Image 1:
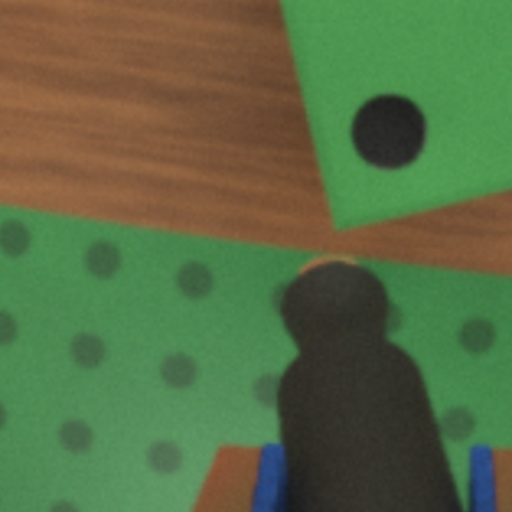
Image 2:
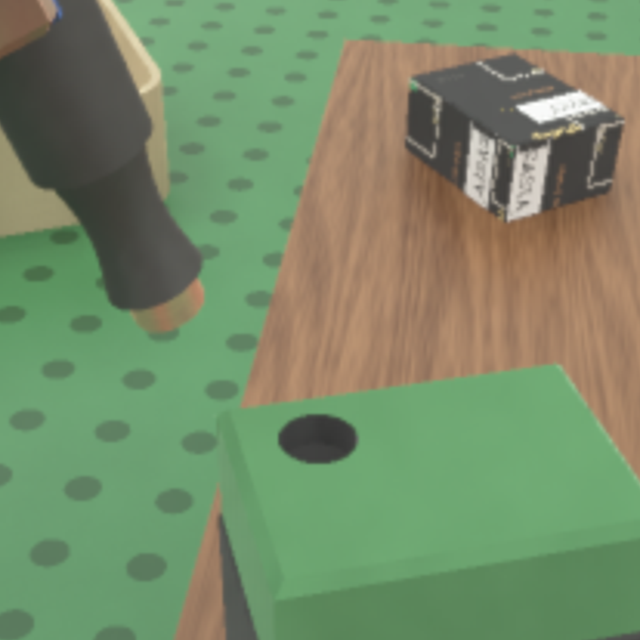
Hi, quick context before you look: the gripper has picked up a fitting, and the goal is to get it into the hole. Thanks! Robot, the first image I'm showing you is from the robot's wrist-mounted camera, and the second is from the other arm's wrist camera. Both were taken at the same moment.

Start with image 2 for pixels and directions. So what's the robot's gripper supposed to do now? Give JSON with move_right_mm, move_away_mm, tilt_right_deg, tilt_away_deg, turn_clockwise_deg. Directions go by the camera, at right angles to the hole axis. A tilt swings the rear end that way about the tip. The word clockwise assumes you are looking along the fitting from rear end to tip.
{"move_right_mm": 18.7, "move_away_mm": -9.1, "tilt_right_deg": 19, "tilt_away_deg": 4, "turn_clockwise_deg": 0}
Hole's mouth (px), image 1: [389, 132]
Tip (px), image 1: [331, 288]
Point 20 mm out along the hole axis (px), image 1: [399, 136]
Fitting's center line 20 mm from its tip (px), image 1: [347, 377]
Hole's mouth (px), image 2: [318, 438]
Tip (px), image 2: [170, 308]
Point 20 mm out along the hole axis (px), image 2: [320, 308]
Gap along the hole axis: 14.9 mm
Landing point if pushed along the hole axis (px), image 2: [178, 401]
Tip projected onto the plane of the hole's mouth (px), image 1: [331, 269]
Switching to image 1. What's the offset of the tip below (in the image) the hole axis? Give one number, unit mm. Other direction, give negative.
19.2
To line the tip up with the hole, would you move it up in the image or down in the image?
Up
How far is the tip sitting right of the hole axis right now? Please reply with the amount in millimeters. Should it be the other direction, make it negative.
-8.1
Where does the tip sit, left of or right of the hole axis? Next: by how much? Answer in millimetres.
8.1 mm left
